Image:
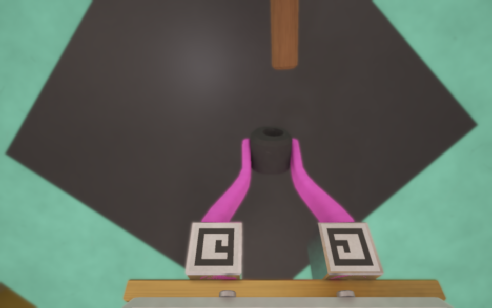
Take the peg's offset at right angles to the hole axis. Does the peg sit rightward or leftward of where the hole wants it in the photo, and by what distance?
Rightward, 3 mm
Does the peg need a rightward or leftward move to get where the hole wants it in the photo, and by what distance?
Leftward, 3 mm
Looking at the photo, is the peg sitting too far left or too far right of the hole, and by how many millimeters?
Too far right, 3 mm
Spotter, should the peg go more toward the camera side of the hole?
No
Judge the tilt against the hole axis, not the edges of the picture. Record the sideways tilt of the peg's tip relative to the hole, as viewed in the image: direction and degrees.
Right, 4°
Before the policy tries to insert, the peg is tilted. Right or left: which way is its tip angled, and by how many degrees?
Right, 4 degrees
